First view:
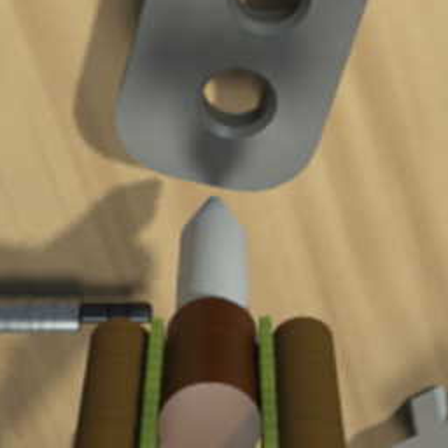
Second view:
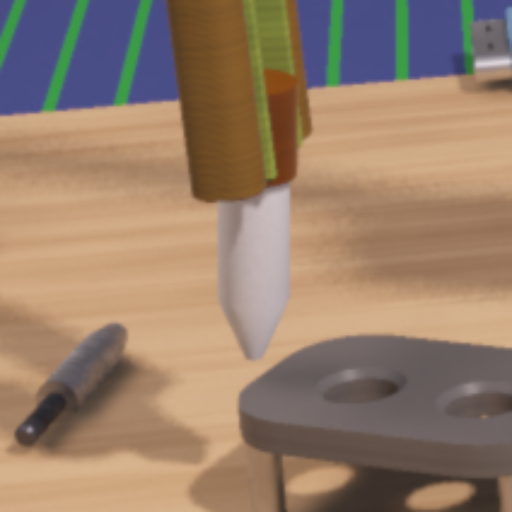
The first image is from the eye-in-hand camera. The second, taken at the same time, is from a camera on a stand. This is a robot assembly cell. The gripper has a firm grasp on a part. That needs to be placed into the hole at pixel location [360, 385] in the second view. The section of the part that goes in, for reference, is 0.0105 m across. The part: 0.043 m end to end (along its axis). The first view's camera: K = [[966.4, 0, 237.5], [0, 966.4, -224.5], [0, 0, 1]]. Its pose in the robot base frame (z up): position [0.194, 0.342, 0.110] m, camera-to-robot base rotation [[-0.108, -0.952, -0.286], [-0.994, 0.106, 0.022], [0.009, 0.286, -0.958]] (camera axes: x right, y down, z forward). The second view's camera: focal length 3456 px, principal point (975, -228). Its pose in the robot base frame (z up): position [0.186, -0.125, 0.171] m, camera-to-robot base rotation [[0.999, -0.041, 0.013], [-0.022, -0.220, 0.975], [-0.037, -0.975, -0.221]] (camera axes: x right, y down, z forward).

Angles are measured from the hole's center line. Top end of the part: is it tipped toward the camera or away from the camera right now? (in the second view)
toward
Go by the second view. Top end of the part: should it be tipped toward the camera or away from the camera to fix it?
away
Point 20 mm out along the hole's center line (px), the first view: (237, 189)
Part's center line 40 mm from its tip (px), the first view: (210, 407)
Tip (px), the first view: (214, 202)
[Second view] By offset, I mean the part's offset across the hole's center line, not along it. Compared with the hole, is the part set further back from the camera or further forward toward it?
Further back
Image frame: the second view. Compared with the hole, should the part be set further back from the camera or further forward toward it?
Further forward
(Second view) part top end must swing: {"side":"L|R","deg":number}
{"side":"L","deg":4.5}
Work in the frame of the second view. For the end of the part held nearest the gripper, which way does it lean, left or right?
right
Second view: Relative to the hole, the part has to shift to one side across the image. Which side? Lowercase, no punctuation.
right
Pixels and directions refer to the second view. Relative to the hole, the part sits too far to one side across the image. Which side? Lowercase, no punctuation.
left
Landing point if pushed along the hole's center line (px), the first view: (214, 190)
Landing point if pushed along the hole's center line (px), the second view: (255, 375)
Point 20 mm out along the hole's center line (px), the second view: (350, 256)
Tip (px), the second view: (254, 357)
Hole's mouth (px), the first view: (236, 103)
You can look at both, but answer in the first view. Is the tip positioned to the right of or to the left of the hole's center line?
Left
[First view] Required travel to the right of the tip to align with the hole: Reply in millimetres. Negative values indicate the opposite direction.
+3.5
